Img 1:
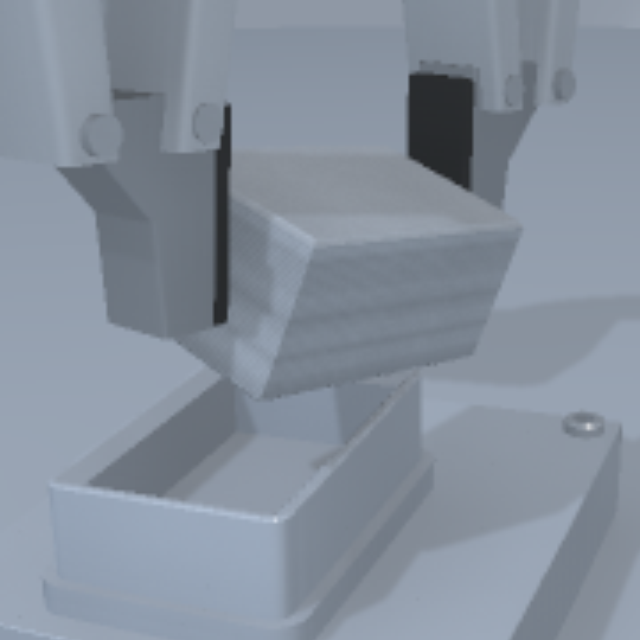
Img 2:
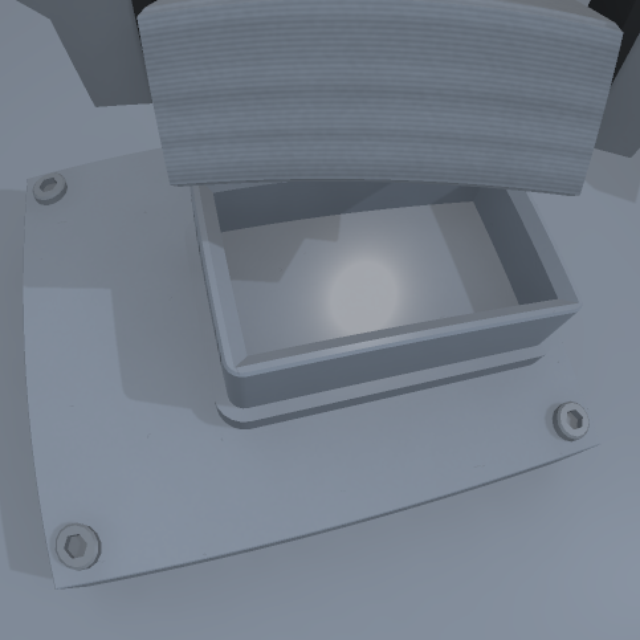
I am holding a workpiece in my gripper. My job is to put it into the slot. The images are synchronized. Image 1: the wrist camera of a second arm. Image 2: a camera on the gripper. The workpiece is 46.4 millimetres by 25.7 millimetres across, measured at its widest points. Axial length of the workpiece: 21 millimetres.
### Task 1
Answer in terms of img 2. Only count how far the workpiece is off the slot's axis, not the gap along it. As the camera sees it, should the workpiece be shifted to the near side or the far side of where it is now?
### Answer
the near side
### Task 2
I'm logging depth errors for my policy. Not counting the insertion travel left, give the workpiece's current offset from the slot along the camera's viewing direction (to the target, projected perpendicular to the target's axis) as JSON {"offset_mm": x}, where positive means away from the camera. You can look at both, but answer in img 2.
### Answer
{"offset_mm": 4.4}
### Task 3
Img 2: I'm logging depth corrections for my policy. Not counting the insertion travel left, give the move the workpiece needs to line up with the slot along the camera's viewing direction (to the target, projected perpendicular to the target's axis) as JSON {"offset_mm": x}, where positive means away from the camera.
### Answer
{"offset_mm": -4.4}
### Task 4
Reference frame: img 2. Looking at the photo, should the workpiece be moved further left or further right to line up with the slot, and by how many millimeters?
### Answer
Further right, 6.8 mm
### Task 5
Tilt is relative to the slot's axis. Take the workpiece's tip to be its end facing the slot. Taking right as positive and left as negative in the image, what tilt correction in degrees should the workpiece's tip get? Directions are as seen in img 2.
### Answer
-14°
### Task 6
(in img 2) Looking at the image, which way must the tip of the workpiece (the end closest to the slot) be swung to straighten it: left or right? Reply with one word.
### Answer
left
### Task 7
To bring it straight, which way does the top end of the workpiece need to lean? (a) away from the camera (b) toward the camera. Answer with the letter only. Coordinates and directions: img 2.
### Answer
b
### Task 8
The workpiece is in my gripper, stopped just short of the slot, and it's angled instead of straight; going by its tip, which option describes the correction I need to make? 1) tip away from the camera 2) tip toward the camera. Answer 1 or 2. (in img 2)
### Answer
1
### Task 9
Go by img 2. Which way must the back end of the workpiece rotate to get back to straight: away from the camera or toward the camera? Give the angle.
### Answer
Toward the camera, 16°
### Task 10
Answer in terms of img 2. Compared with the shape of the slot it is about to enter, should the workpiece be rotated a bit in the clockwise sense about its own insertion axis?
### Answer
No
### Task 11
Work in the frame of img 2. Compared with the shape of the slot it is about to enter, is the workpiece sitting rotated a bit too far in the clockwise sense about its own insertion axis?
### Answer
Yes
